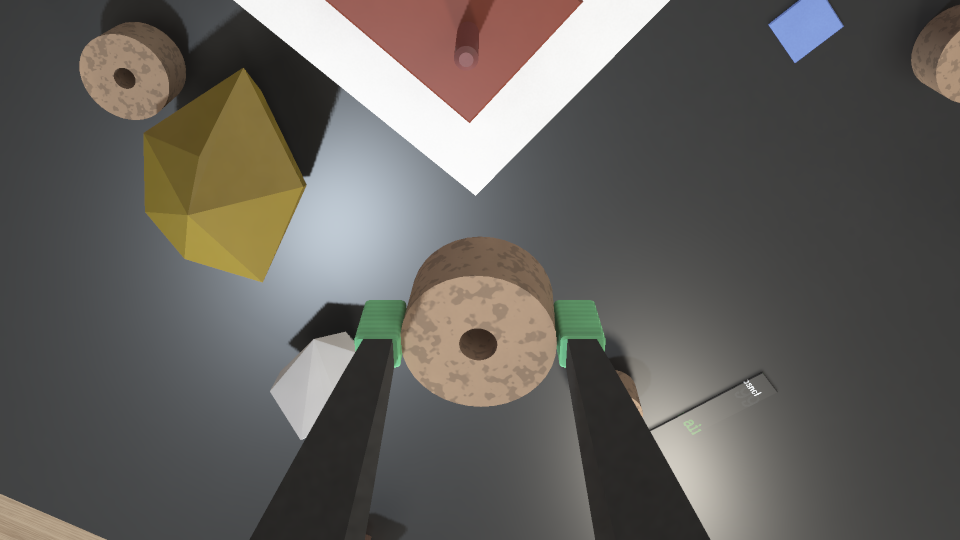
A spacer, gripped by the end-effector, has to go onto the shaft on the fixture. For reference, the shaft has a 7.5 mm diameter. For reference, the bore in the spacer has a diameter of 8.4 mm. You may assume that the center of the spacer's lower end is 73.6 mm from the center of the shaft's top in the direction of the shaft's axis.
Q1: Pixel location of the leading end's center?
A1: x=482, y=299
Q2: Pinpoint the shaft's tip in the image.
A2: x=466, y=59
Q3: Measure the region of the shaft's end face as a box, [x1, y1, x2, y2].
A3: [458, 52, 473, 67]
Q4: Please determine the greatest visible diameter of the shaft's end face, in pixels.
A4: 15
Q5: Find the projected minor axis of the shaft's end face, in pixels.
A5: 14
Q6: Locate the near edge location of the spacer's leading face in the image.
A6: x=484, y=236
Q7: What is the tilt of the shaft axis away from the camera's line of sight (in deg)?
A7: 16
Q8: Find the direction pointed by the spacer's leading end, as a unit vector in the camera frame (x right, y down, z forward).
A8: [0.05, -0.47, 0.88]
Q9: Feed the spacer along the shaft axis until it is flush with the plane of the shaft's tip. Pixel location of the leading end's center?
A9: x=482, y=171
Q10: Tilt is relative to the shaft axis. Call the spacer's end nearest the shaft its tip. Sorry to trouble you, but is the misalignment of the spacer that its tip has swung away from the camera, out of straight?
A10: Yes
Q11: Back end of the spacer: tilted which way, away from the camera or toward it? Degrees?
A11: Toward the camera, 4°
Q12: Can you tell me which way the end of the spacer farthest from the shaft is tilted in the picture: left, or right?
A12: Left
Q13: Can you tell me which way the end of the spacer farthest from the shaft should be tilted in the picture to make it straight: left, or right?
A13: Right
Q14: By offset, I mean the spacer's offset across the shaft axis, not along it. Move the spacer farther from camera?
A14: No
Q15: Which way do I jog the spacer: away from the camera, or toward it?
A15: toward
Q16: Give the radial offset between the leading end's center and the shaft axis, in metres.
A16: 0.0371
